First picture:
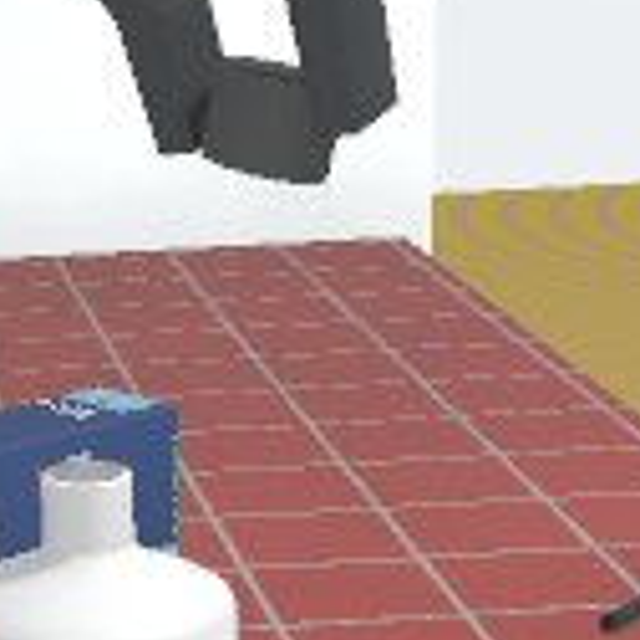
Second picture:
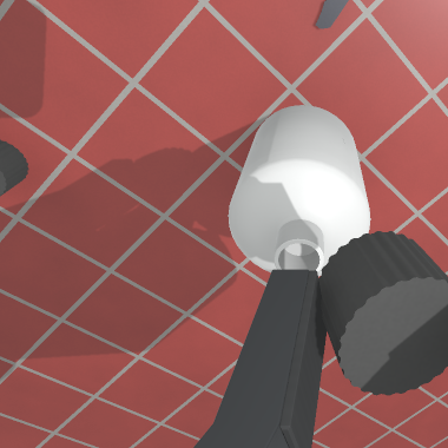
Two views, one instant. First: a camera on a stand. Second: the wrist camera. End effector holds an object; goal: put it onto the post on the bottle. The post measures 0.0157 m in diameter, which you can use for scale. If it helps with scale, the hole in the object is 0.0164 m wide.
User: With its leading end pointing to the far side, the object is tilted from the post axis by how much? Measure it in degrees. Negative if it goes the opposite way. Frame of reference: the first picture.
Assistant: 1.7
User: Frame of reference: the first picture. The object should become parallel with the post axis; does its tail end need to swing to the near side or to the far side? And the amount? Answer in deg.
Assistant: Far side, 1.7°
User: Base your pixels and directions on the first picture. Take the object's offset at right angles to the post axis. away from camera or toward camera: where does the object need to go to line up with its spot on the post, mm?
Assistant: toward camera, 13.8 mm
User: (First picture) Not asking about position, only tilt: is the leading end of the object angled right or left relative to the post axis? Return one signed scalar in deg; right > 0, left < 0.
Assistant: -13.2
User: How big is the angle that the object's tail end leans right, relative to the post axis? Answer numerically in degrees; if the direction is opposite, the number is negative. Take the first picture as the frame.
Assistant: 13.2
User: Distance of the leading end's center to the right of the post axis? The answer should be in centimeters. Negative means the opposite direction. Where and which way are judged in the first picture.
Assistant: 3.09
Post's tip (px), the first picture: (86, 473)
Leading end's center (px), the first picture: (263, 166)
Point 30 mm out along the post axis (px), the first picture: (82, 300)
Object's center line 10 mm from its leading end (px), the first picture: (276, 108)
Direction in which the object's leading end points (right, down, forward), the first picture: [-0.19, 0.92, 0.33]
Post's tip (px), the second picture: (299, 260)
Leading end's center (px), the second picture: (374, 284)
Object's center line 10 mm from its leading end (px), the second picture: (394, 315)
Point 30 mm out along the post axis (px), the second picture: (294, 329)
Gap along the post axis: 4.96 cm
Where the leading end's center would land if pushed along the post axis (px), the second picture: (354, 175)
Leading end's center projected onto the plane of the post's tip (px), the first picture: (264, 448)
